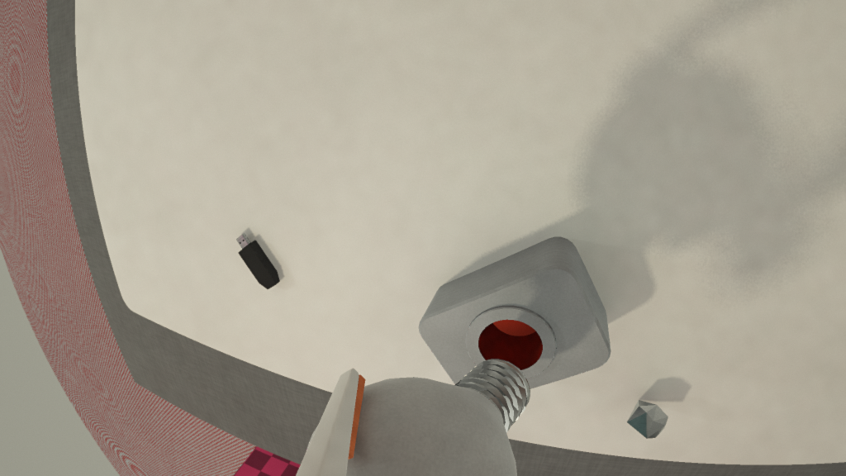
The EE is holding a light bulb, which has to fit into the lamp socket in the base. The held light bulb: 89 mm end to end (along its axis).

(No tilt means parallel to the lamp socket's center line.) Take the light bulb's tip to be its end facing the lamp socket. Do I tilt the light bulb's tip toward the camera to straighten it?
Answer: Yes.
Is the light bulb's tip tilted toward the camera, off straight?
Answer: No.
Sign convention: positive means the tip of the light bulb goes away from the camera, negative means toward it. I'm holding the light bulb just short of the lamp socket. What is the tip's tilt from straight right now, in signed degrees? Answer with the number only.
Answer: 10
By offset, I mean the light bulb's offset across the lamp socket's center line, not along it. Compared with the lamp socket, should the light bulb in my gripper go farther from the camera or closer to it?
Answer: It should go closer to the camera.
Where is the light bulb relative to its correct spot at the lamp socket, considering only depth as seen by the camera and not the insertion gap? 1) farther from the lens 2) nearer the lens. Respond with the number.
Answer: 1
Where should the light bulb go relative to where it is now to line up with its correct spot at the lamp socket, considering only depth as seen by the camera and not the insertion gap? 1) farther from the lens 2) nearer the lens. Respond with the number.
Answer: 2
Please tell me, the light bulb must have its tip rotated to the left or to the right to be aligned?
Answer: To the left.
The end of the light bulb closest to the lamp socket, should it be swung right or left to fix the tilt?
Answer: It should be swung left.
